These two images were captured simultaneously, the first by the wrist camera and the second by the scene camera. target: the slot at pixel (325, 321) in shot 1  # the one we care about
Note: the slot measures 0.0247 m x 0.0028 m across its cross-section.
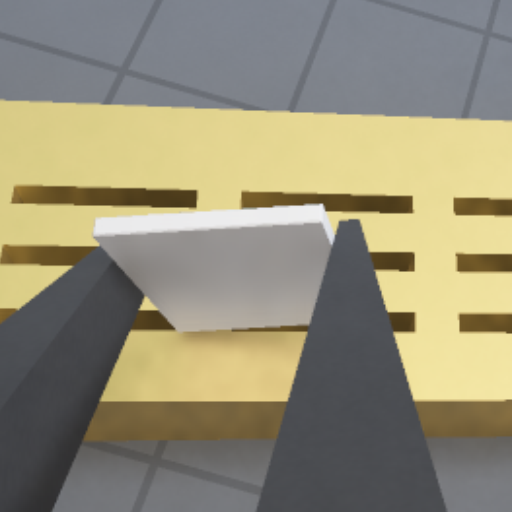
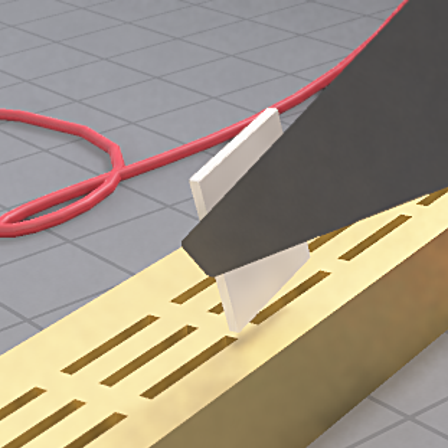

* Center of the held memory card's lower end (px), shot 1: x=270, y=319
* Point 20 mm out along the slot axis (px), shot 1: x=334, y=269
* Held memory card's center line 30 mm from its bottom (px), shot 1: x=212, y=227
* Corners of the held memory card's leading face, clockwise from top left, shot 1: x=180, y=317, x=362, y=306, x=362, y=321, x=178, y=332
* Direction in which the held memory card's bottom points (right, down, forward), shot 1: [0.05, 0.52, 0.85]
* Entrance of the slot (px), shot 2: x=290, y=296
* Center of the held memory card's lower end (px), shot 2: x=271, y=294
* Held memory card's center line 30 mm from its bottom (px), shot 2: x=236, y=153
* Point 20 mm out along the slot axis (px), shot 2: x=283, y=197
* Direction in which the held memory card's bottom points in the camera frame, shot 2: [0.19, 0.78, 0.60]
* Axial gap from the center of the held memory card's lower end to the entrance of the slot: 4 mm
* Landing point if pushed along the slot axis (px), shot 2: x=272, y=313
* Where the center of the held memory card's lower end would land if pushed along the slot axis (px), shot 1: x=270, y=328

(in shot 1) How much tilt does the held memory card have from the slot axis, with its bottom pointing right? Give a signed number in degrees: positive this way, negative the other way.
+12

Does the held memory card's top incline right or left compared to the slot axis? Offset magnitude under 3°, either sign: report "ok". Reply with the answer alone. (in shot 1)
Left

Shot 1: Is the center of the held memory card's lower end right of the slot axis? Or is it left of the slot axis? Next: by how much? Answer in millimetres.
Left, 7 mm

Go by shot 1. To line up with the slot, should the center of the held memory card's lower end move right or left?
Right

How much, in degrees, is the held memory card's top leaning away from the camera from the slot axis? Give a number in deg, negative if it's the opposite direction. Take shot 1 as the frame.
0

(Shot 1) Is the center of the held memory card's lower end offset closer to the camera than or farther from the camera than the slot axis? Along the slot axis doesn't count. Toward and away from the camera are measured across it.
Closer

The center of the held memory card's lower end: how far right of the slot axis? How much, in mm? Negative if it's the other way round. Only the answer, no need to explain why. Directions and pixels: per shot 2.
-3

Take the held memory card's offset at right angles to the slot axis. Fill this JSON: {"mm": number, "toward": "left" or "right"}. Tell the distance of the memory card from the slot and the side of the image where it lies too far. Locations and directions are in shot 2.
{"mm": 3, "toward": "left"}
